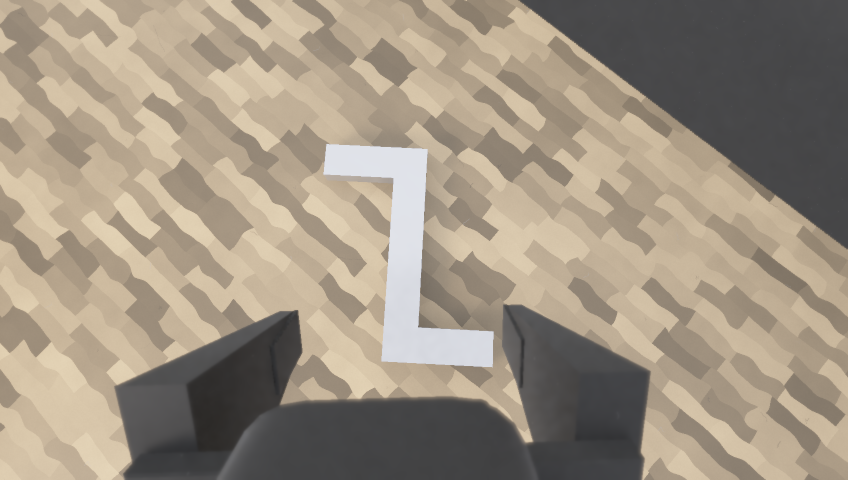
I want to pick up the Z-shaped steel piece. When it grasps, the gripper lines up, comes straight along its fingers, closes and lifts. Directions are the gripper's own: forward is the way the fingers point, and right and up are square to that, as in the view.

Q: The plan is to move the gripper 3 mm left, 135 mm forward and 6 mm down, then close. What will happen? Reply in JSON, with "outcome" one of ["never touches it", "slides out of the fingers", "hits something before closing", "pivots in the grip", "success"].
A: {"outcome": "success"}

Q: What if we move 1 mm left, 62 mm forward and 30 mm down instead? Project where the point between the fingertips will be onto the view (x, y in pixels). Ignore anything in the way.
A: (407, 327)

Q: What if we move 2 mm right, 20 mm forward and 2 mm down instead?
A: (407, 310)

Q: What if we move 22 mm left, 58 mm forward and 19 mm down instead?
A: (363, 311)

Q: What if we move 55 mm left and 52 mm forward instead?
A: (289, 281)

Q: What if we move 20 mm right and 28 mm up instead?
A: (458, 251)

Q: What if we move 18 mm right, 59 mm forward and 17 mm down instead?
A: (444, 305)

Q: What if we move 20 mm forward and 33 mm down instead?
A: (406, 378)

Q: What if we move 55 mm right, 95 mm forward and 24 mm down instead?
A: (504, 289)
